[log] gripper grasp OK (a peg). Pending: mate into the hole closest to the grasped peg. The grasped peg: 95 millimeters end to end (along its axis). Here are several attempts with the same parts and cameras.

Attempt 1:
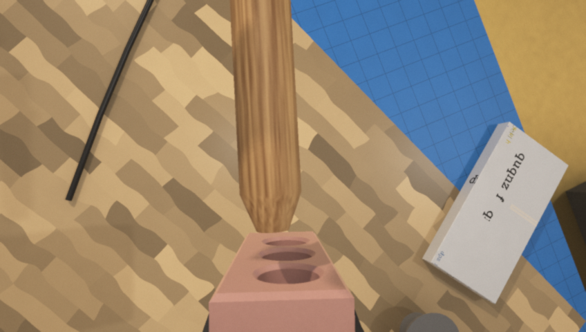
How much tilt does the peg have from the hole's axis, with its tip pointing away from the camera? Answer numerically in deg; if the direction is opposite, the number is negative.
0
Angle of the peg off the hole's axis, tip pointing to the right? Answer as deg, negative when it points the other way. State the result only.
2
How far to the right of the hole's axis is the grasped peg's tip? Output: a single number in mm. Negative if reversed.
-3.5
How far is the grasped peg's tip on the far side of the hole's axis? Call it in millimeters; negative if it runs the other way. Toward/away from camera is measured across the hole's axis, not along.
-2.1
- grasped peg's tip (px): [272, 230]
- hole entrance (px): [288, 272]
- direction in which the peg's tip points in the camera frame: [0.06, 1.00, -0.03]
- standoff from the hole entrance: 10.4 mm

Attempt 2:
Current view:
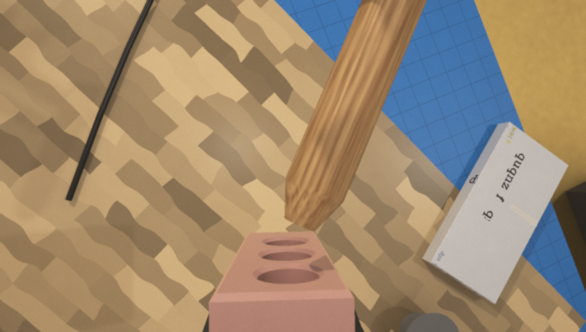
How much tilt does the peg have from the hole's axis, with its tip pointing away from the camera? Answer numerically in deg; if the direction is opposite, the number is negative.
-3
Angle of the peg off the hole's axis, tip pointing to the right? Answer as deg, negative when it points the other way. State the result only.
-24
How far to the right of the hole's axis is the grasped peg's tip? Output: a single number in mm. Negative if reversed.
2.8
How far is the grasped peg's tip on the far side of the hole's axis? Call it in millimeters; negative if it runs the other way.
-3.5
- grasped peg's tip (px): [299, 224]
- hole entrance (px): [288, 272]
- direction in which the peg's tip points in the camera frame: [-0.39, 0.92, -0.07]
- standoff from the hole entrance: 11.8 mm

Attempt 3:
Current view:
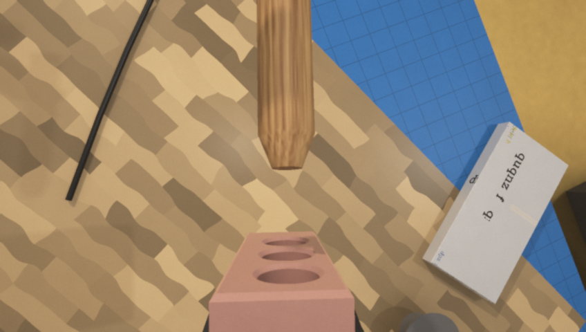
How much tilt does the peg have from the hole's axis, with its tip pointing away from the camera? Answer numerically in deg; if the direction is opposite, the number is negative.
-6
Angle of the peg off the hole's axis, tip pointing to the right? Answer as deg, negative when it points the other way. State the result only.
0
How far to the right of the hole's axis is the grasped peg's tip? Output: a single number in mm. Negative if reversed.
0.1
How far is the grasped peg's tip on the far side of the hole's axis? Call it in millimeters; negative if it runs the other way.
2.7
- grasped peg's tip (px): [287, 168]
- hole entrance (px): [288, 272]
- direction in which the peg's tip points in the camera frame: [0.02, 0.99, -0.13]
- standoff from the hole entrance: 24.7 mm

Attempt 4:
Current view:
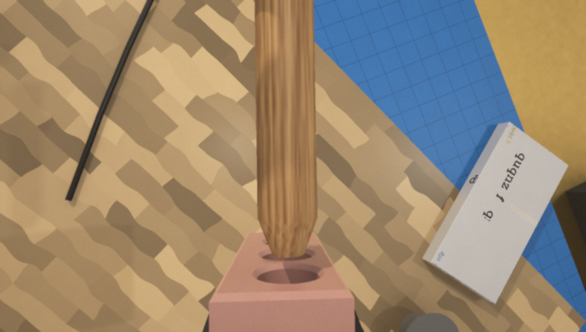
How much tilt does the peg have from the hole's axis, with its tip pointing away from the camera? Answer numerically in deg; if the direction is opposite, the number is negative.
0
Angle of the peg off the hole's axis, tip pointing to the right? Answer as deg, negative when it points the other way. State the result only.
0
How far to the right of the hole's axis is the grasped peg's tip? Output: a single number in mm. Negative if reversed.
0.0
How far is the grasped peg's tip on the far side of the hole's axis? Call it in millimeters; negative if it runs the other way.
0.0
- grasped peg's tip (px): [288, 253]
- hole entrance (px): [288, 272]
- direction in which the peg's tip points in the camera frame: [0.02, 1.00, -0.03]
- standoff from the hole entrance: 4.4 mm

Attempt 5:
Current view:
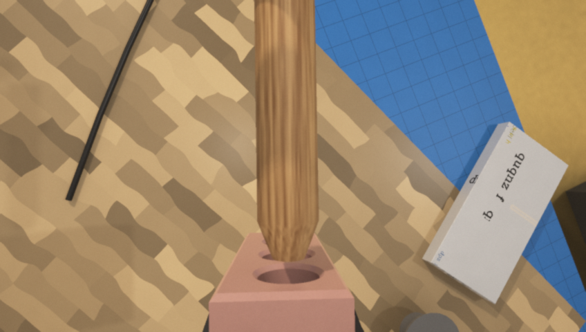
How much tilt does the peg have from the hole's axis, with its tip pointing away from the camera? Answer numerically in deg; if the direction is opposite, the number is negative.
0
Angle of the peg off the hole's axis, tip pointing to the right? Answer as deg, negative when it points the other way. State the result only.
0
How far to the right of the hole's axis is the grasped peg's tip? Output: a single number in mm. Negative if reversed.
0.1
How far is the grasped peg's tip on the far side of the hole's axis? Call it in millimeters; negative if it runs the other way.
-2.0
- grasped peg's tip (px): [288, 257]
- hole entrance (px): [288, 272]
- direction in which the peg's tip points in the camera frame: [0.02, 1.00, -0.03]
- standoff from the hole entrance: 4.0 mm
